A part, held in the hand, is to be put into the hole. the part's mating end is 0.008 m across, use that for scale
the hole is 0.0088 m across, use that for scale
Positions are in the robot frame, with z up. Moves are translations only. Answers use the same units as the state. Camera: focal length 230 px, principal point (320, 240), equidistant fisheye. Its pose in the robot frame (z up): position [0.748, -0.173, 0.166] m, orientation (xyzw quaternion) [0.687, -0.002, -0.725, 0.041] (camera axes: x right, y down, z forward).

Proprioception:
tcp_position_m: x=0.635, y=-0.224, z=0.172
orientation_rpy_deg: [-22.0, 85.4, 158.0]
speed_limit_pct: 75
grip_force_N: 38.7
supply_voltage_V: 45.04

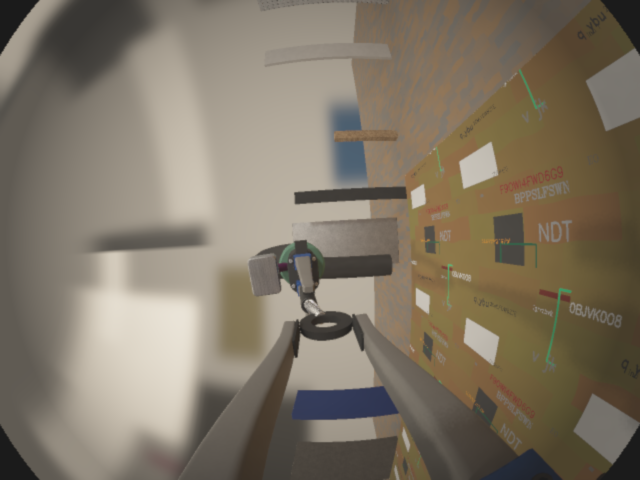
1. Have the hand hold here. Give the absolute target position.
x=0.635, y=-0.224, z=0.172

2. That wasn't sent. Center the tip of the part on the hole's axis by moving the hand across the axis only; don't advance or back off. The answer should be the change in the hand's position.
x=0.000, y=-0.005, z=0.000
